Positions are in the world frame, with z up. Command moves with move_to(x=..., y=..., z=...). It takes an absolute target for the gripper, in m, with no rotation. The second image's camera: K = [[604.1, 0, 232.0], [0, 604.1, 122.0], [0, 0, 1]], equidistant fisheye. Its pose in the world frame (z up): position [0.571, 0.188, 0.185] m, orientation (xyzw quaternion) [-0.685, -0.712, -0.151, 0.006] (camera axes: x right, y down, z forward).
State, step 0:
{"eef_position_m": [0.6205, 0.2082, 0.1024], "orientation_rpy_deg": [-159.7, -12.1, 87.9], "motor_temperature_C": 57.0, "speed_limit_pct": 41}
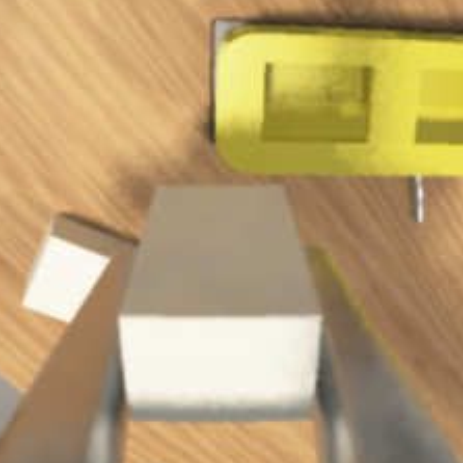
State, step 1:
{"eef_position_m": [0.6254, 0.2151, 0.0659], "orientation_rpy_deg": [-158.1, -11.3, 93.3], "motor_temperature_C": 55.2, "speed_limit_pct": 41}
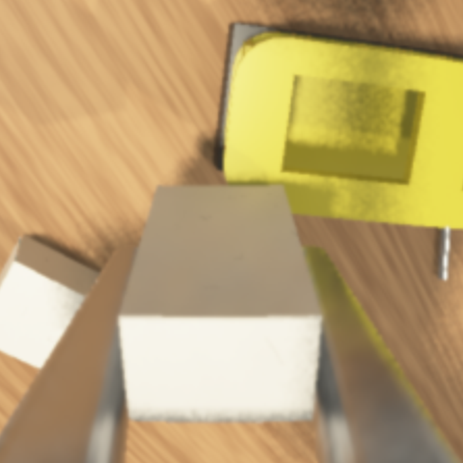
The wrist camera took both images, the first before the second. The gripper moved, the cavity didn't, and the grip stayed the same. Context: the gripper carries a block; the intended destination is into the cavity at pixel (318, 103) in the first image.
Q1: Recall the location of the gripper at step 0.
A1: [0.6205, 0.2082, 0.1024]
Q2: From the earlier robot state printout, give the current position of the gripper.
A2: [0.6254, 0.2151, 0.0659]
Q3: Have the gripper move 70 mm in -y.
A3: move_to(x=0.6254, y=0.1451, z=0.0659)
